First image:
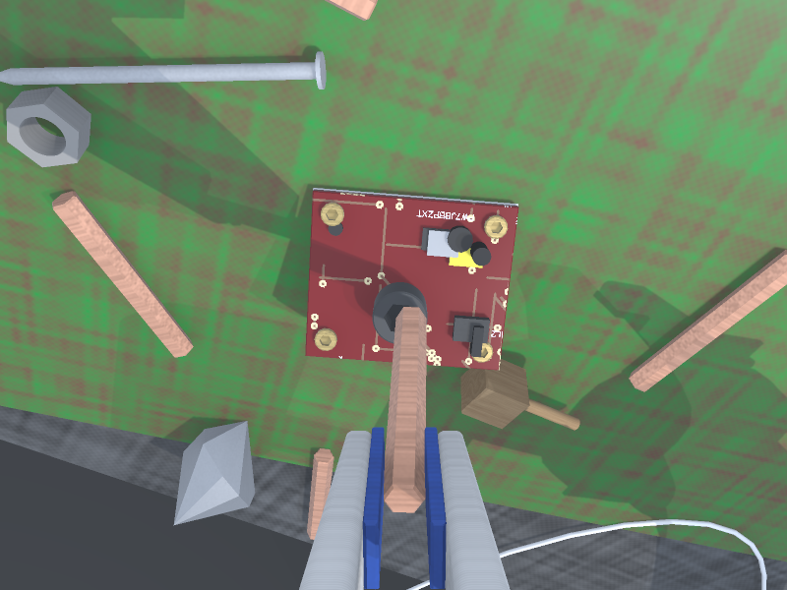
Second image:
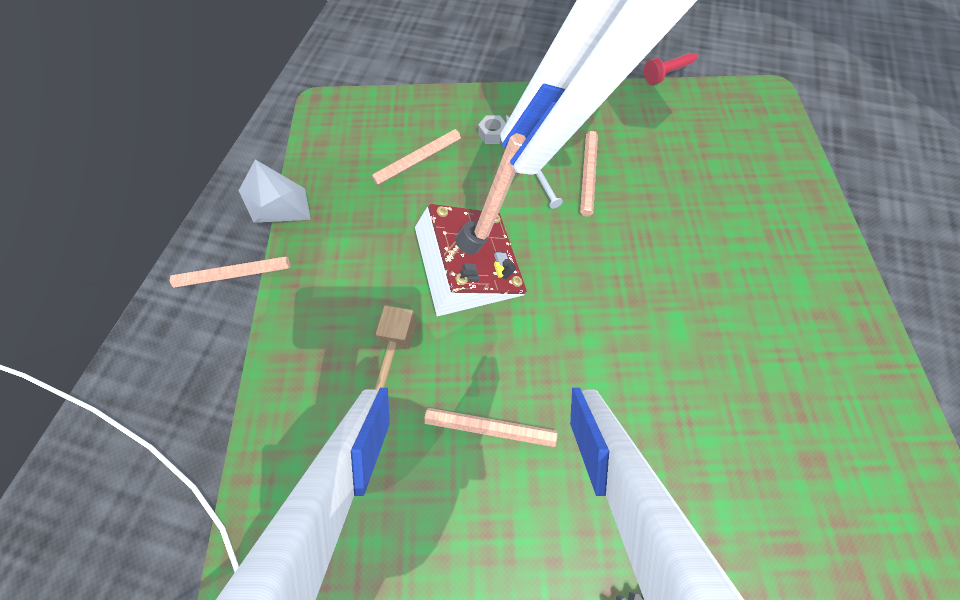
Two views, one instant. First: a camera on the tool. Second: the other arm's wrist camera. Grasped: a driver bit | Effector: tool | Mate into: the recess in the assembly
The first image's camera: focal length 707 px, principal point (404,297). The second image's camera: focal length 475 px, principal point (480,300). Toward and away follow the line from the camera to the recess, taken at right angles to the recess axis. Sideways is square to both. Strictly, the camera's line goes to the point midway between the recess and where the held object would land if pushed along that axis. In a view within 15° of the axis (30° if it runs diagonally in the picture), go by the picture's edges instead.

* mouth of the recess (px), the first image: (399,318)
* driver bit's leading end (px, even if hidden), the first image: (411,317)
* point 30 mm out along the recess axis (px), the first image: (399,359)
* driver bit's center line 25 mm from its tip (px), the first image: (408,375)
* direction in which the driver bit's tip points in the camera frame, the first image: [0.03, -0.49, 0.87]
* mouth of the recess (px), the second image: (476,231)
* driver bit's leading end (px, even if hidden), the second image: (481,234)
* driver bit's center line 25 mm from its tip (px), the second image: (494,201)
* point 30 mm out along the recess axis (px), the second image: (506,193)
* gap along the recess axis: 2 mm
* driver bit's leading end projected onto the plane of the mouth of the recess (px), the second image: (479,236)
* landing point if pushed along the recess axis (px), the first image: (411,315)
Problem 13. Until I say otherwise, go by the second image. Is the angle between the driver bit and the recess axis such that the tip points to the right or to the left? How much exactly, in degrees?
11° right
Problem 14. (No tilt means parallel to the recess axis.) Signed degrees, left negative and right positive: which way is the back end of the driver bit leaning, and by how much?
-11°
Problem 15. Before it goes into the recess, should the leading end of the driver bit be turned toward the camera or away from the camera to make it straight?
toward
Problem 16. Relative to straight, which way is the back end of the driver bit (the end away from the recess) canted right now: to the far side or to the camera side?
Camera side
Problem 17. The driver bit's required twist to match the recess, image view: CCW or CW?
CW
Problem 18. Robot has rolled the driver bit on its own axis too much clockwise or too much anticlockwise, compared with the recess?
anticlockwise
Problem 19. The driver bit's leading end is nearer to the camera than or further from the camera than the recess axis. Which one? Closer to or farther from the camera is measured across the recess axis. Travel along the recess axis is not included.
nearer
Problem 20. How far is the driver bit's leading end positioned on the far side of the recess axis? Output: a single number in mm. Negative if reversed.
-1
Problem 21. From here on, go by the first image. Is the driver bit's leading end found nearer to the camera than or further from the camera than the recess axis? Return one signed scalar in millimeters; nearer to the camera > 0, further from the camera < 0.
1
